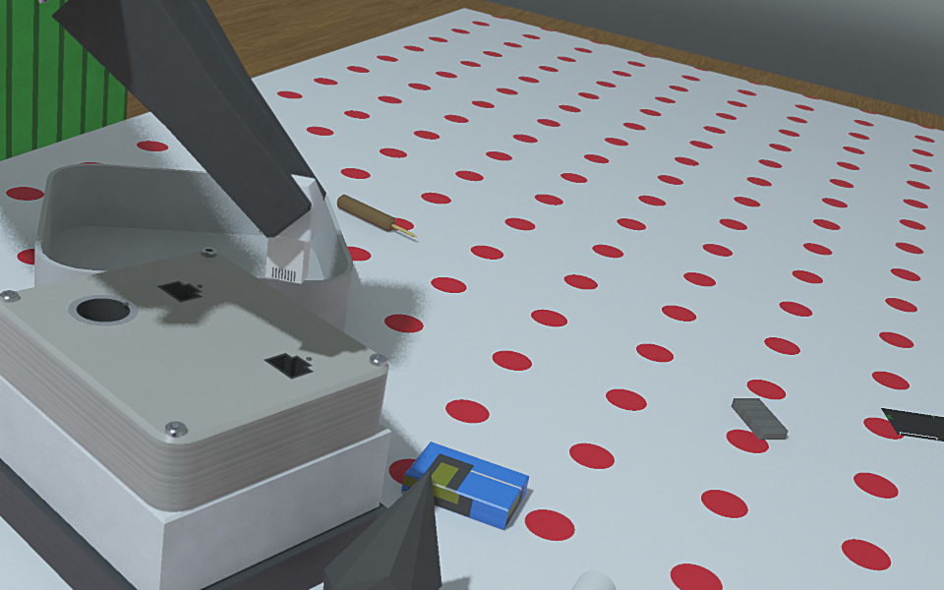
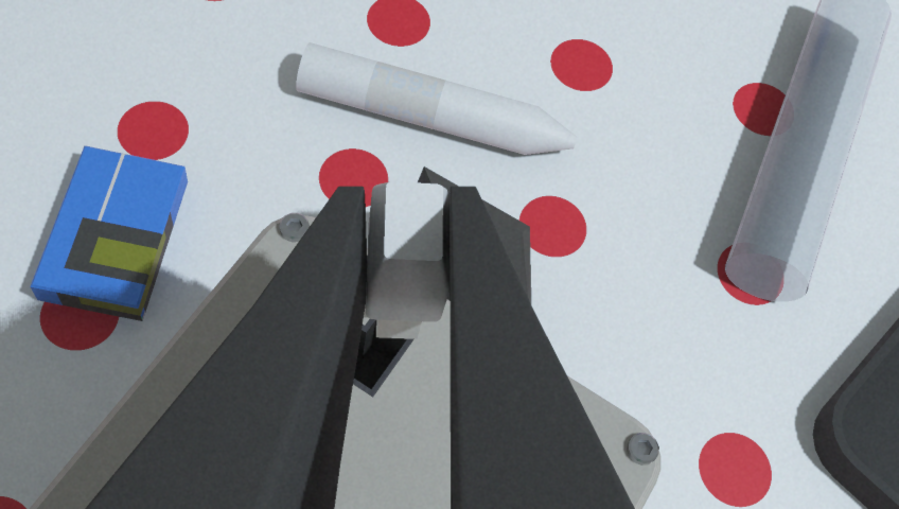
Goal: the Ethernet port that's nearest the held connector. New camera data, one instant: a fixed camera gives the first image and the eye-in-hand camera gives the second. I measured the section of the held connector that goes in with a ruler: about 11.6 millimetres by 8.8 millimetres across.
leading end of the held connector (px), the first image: [286, 277]
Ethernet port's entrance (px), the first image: [288, 365]
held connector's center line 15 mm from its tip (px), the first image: [289, 232]
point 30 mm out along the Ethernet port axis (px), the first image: [298, 283]
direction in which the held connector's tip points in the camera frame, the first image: [-0.13, 0.90, 0.41]
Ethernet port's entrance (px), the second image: [373, 354]
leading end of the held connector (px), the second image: [397, 305]
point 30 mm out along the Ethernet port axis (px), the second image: [384, 290]
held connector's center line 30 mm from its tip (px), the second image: [412, 228]
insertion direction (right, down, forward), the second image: [-0.12, 0.44, 0.89]
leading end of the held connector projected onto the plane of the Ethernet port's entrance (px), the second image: [384, 371]
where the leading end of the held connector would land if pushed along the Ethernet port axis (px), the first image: [276, 366]
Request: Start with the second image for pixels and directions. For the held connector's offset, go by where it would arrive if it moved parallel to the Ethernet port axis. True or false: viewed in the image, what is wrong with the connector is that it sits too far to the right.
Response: True
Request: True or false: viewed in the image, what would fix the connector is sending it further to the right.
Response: False
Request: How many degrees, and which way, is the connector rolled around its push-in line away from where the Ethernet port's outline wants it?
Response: 32° counterclockwise.
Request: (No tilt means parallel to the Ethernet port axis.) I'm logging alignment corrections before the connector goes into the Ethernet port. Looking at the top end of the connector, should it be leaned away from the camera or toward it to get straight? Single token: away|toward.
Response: away
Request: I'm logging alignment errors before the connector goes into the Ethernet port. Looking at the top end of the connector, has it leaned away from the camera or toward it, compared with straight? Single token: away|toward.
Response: toward
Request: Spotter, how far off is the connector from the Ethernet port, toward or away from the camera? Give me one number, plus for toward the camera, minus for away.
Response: +3.1 mm
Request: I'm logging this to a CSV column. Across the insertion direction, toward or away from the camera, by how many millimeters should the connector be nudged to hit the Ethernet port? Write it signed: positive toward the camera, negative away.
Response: -3.1
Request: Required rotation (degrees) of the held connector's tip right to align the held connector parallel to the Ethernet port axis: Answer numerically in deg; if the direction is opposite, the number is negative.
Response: 0
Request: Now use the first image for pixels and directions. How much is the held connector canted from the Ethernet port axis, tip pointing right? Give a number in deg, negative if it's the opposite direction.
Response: 2
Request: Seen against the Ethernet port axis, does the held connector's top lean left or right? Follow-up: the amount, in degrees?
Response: left, 2 degrees
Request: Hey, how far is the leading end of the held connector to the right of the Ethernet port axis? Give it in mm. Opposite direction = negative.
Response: -3.9
